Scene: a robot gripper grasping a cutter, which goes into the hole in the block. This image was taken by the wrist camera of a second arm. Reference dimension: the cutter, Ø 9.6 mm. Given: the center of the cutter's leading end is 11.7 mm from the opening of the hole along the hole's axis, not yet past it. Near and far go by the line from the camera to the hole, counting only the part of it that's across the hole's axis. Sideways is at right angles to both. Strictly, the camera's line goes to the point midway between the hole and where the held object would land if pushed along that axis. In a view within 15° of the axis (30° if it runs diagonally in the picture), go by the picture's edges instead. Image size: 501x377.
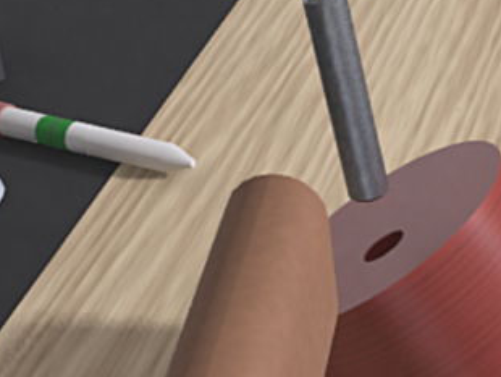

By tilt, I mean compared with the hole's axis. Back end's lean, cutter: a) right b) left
a

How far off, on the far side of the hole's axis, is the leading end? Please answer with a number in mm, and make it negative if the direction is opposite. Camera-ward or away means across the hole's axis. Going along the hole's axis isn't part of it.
+0.7

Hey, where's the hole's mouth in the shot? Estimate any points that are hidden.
[383, 246]

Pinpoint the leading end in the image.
[369, 194]

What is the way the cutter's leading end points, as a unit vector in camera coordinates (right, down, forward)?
[0.14, 0.88, 0.45]

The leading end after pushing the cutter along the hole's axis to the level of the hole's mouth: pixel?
[398, 233]

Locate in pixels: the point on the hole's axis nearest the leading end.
[354, 207]
